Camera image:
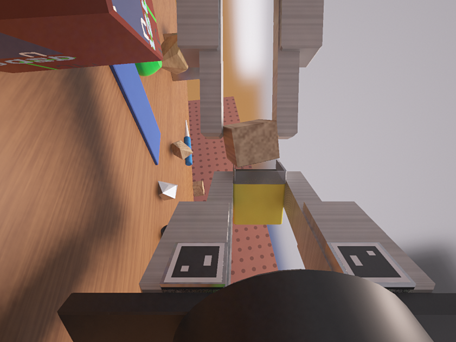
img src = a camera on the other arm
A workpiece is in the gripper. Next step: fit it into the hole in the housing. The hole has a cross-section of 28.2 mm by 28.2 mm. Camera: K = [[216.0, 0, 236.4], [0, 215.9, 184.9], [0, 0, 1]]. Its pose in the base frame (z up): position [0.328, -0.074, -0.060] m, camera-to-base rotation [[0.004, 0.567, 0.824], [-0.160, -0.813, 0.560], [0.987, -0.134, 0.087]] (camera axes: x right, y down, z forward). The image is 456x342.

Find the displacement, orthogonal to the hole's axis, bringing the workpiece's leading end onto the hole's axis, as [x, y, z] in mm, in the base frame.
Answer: [-2.7, -4.5, 2.9]
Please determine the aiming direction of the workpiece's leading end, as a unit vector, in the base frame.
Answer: [0.82, -0.58, 0.06]
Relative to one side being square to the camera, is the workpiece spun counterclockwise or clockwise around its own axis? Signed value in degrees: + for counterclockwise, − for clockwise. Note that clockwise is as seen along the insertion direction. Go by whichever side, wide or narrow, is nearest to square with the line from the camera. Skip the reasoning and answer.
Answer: +18
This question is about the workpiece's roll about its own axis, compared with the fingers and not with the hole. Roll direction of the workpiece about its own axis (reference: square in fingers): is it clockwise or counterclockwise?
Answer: Counterclockwise
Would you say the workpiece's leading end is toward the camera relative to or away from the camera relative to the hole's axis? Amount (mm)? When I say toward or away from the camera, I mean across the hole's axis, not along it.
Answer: Can't tell exactly from this view: probably between 1 mm toward and 10 mm away. A closer look or another angle would help.
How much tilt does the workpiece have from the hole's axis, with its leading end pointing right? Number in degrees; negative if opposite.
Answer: +9
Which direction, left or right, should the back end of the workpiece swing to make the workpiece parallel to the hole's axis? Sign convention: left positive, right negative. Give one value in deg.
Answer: -9
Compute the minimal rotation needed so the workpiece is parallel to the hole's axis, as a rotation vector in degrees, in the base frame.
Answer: [5, 7, 1]
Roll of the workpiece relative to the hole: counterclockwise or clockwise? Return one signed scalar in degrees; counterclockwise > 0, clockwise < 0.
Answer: +16
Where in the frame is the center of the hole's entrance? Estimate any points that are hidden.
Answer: [257, 164]
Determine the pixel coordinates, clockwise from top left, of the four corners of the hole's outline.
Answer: [235, 158], [276, 158], [284, 170], [235, 170]
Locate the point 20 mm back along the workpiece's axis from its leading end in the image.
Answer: [247, 127]
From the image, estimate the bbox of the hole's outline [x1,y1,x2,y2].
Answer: [235, 158, 284, 170]
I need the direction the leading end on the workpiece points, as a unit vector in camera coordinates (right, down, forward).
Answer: [0.15, 0.92, 0.35]
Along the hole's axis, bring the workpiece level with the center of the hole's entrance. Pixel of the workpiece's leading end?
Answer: [251, 162]
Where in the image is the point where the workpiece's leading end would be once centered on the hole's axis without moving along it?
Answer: [257, 160]
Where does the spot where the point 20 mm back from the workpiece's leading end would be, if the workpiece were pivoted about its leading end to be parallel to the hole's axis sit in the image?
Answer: [252, 126]
